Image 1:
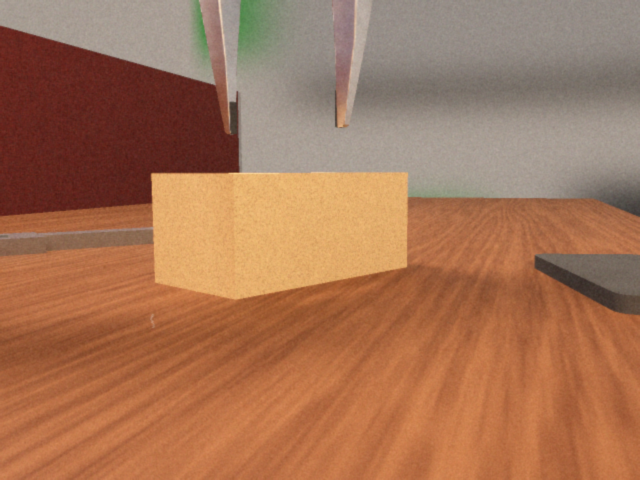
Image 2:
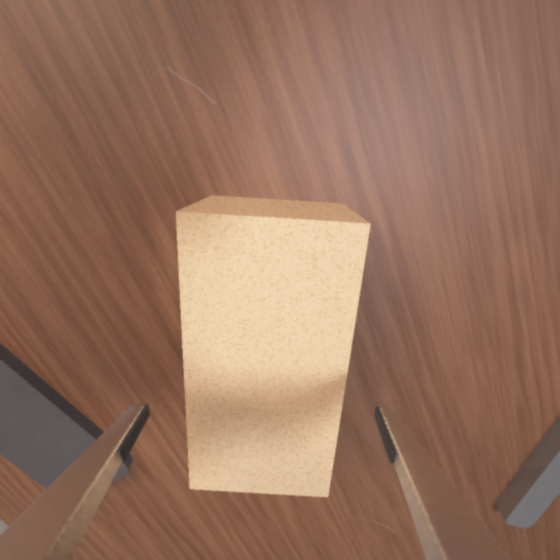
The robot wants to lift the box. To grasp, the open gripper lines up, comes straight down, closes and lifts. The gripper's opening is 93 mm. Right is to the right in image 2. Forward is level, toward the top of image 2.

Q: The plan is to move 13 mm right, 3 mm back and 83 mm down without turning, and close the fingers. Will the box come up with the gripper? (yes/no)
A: no

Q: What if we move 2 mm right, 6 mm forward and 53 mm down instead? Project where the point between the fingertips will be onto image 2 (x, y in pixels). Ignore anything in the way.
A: (271, 333)

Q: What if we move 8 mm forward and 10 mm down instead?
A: (263, 378)

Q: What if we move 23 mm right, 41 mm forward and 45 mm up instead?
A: (340, 410)

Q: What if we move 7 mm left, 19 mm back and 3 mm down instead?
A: (247, 439)
